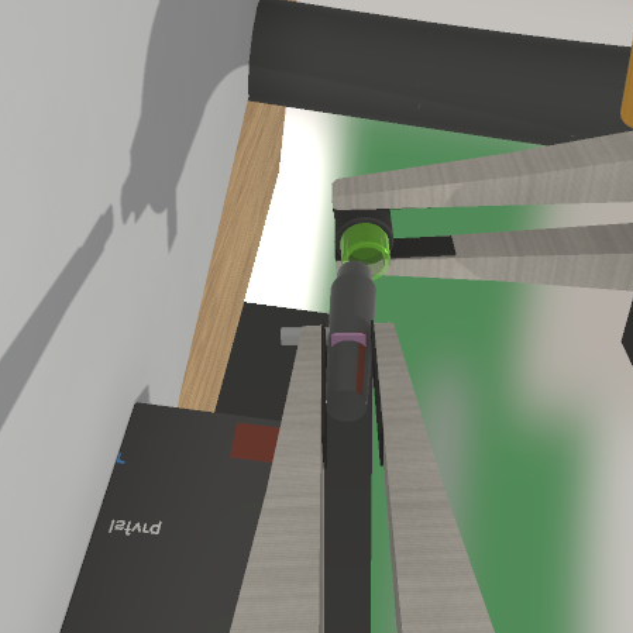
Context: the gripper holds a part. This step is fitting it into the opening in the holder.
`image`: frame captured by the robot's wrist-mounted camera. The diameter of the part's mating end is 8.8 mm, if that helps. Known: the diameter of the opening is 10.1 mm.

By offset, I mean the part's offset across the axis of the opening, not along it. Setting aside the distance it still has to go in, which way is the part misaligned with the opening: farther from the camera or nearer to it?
Nearer

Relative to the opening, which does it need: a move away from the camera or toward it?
away

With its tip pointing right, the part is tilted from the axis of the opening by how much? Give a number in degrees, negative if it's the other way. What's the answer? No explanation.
+4

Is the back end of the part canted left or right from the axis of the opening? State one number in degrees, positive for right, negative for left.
-4

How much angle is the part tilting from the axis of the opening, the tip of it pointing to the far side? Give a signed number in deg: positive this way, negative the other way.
+6
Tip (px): [354, 274]
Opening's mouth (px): [366, 262]
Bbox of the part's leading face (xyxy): [338, 260, 371, 288]
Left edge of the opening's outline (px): [347, 263]
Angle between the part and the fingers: 4 degrees
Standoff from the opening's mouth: 9.4 mm
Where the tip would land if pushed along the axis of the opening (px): [353, 252]
